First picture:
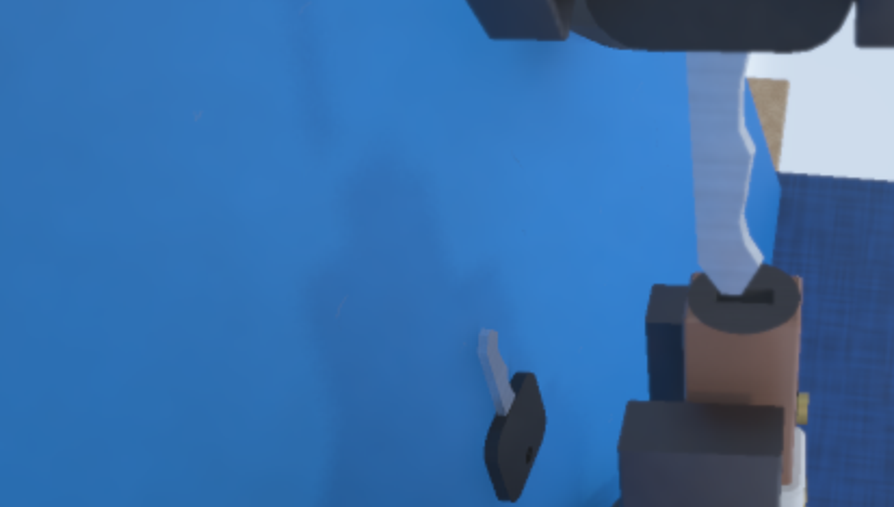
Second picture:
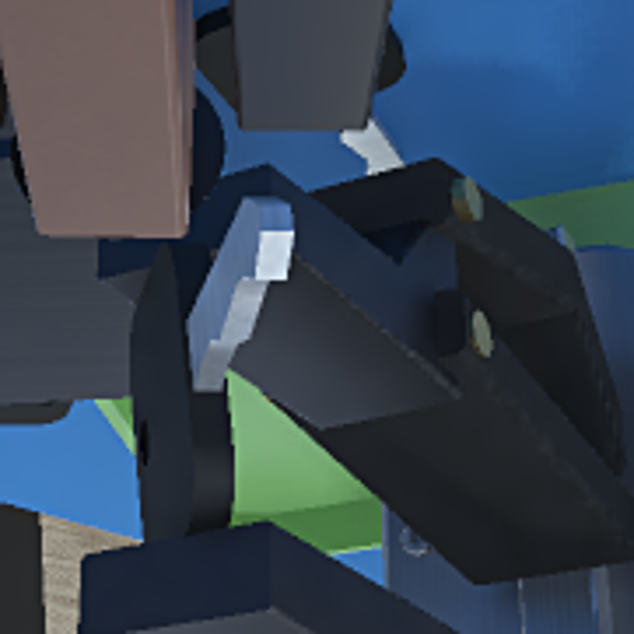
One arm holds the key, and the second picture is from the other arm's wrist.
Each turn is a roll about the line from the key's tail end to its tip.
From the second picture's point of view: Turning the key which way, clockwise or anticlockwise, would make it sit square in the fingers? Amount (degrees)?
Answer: 7° clockwise
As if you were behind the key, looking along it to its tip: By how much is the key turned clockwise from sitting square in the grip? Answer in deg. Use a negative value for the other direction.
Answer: 7
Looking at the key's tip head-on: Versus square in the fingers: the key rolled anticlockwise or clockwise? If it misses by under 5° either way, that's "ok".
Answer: Anticlockwise
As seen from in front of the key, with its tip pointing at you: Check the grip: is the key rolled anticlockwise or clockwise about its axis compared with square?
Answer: Anticlockwise
